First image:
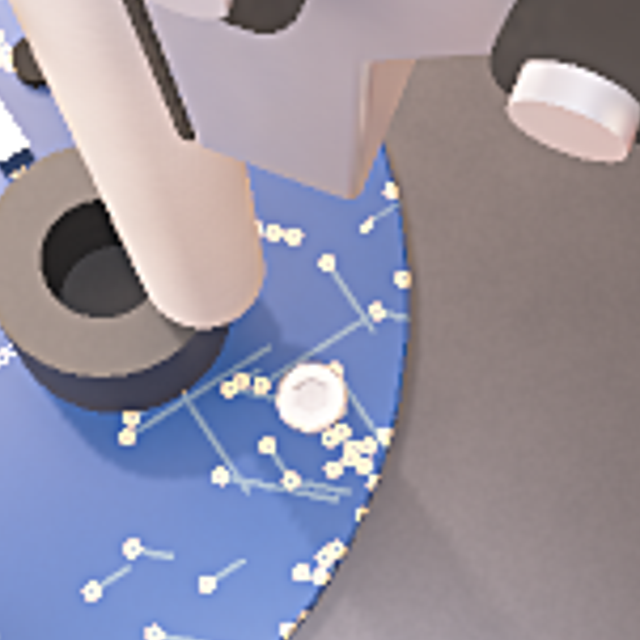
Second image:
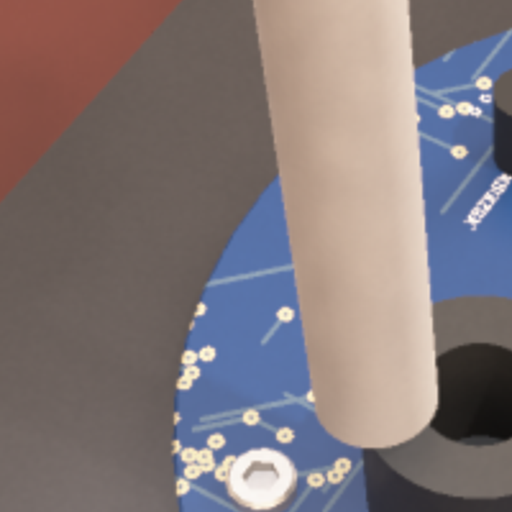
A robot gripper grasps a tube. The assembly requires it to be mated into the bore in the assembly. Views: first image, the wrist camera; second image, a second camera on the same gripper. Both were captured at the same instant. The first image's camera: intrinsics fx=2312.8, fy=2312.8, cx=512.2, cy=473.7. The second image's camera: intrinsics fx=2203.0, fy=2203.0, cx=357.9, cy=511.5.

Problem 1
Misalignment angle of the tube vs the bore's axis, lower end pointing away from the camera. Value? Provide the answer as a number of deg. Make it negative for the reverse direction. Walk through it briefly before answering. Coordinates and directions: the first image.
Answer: If it were straight, the tube would be seen about 16° from end-on
It's seen about 12° from end-on
Its upper end leans 16 - 12 = 4° toward the camera, so its lower end points away from the camera
Answer: +4
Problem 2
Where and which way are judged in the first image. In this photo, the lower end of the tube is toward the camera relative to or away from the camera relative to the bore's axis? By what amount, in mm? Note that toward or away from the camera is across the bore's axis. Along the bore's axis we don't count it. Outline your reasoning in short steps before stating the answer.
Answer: The first image: lower end at (203, 267), bore at (102, 258)
The second image: lower end at (376, 398), bore at (479, 393)
Let g be the gap along the axis, d the offset away from the first image's camera, and s the offset to the right in the first image
s ≈ 7.8 mm
In the first image it looks -3.5 mm out along the axis: 0.28 g + 0.96 d - 0.07 s = -3.5
In the second image it looks -0.3 mm out along the axis: 0.56 g - 0.62 d - 0.55 s = -0.3
Solving: g = 2.8 mm, d = -3.9 mm
Answer: Toward, 3.9 mm
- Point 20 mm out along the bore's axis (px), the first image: (75, 187)
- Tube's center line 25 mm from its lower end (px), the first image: (181, 200)
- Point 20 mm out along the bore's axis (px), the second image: (478, 245)
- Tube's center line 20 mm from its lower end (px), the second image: (357, 233)
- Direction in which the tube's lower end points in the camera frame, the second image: [0.08, 0.57, 0.82]
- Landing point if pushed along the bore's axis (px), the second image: (377, 417)
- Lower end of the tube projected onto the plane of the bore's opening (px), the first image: (205, 276)
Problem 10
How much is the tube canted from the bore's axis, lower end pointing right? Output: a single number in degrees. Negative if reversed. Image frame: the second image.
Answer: +1
